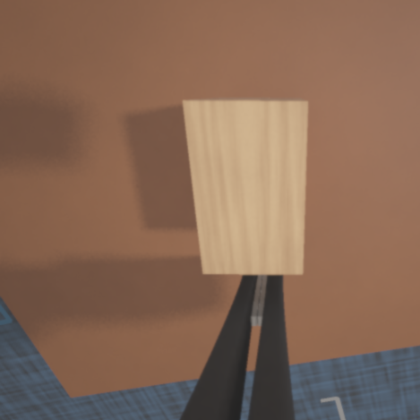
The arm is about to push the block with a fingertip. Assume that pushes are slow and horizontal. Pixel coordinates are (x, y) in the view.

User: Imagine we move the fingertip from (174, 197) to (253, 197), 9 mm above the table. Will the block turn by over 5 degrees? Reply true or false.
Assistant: true
